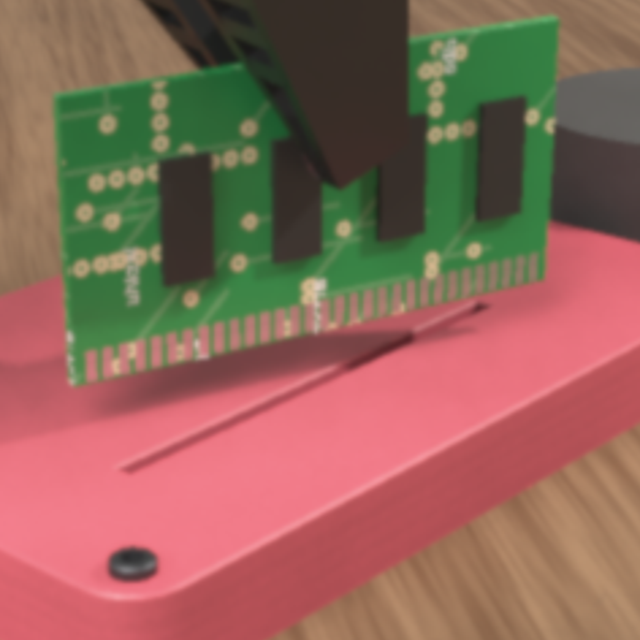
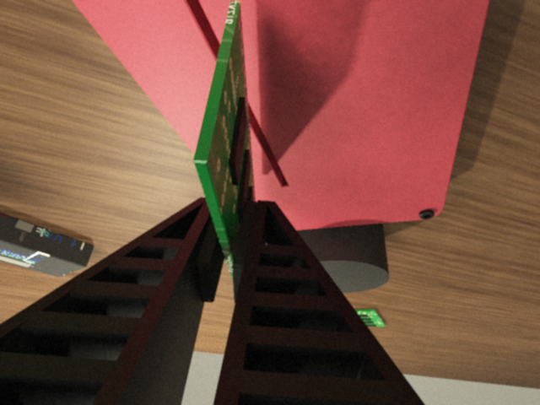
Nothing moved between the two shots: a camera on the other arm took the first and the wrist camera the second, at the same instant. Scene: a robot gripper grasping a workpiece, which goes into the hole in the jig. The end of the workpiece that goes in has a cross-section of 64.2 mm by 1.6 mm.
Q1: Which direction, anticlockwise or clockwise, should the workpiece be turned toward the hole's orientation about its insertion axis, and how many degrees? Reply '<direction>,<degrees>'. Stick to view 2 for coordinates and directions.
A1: anticlockwise,18.1

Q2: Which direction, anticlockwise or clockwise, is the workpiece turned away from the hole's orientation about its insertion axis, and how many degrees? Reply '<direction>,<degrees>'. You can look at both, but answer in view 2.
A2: clockwise,18.1

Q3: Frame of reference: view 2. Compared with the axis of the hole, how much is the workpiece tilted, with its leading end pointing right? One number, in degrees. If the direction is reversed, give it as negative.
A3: 0.0
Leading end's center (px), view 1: (320, 329)
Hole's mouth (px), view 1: (319, 379)
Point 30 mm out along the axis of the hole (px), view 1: (320, 135)
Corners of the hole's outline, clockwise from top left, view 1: (119, 465), (473, 302), (487, 306), (133, 471)
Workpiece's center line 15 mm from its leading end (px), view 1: (320, 207)
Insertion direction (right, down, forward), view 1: [0.02, 0.91, 0.41]
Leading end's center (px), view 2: (247, 136)
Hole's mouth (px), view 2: (250, 117)
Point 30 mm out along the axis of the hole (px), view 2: (236, 221)
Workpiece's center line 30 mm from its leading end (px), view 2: (232, 249)
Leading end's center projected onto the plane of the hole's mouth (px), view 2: (250, 117)
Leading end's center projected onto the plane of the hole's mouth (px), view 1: (320, 379)
